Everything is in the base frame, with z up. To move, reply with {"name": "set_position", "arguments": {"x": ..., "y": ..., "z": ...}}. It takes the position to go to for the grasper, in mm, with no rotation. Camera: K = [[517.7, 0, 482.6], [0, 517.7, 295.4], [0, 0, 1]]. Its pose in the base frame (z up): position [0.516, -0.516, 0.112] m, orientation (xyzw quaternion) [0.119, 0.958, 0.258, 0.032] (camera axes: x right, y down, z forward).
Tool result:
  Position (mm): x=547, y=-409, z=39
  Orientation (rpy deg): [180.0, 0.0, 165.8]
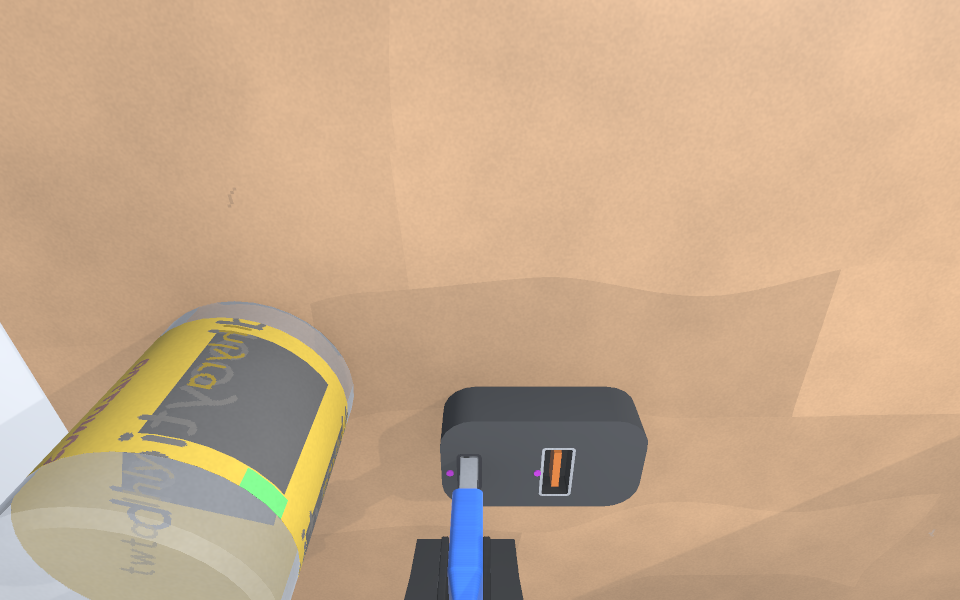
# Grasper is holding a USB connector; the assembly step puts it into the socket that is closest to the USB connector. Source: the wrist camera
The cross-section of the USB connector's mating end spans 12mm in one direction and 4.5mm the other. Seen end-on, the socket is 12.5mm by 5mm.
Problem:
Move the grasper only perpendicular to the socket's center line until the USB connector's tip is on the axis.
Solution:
{"name": "set_position", "arguments": {"x": 547, "y": -409, "z": 39}}
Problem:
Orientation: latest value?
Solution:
[180.0, 0.0, 165.8]
